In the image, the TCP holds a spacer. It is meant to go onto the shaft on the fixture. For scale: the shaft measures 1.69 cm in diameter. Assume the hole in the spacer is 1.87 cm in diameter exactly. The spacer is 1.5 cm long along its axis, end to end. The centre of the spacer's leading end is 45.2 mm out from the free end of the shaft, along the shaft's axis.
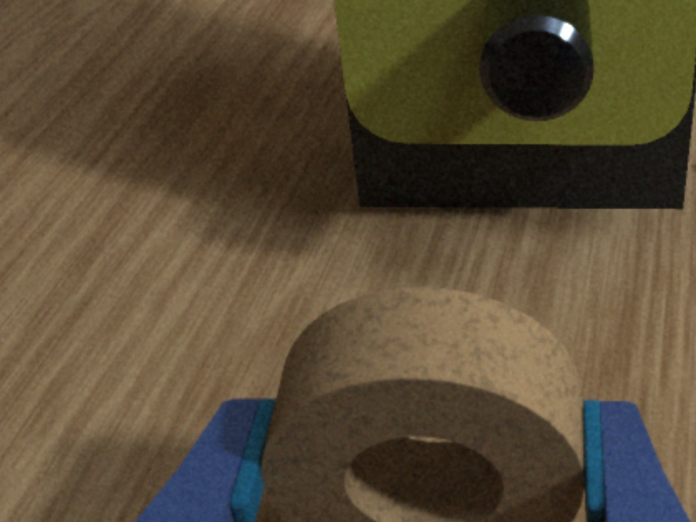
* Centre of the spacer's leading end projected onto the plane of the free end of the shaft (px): (456, 198)
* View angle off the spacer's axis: 48°
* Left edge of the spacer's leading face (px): (283, 385)
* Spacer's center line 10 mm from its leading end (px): (427, 457)

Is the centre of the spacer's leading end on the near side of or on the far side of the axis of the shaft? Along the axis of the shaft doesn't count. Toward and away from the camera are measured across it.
Far side

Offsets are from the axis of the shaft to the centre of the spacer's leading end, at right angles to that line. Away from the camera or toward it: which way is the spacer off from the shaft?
away
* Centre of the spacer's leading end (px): (433, 395)

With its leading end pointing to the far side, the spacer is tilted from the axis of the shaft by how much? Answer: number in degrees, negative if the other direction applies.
-5

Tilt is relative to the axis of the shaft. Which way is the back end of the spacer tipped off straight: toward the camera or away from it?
The back end is tipped away from the camera.
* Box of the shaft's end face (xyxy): [489, 30, 583, 117]
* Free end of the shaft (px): (536, 75)
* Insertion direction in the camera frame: [0.00, -0.65, 0.76]
